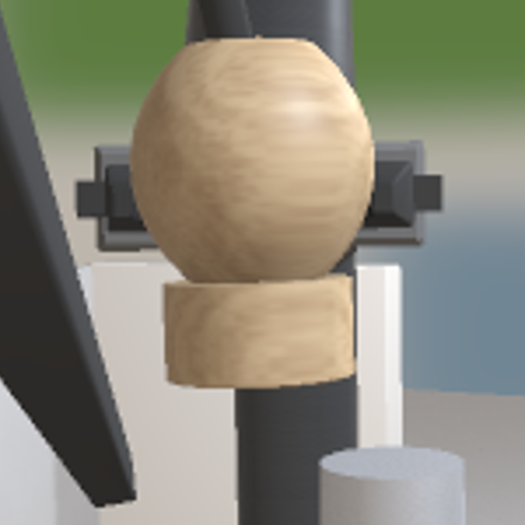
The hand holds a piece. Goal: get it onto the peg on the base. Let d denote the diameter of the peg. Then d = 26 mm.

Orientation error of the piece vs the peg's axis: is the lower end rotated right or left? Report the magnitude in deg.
right, 1 degree
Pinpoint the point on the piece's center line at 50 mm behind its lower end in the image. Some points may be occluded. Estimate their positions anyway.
(250, 108)
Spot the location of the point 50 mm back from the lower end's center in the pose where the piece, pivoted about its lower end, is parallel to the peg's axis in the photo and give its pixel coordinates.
(255, 107)
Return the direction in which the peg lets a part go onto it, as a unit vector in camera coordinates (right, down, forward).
[0.02, 0.99, 0.10]
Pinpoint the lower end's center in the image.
(260, 376)
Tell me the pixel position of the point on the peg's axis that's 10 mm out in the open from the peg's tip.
(391, 407)
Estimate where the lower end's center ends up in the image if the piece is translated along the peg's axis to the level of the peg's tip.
(262, 451)
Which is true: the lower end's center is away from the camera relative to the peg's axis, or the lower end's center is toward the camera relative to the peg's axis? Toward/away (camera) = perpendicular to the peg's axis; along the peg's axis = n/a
away
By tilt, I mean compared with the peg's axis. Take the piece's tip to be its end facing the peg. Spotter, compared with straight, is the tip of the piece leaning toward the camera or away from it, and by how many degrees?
Toward the camera, 2°
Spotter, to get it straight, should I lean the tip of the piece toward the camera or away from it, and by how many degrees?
Away from the camera, 2°
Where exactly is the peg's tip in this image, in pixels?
(392, 461)
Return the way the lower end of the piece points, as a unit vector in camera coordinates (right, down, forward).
[0.03, 1.00, 0.07]
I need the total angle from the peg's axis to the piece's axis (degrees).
2 degrees
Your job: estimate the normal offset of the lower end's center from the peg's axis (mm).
26.3 mm
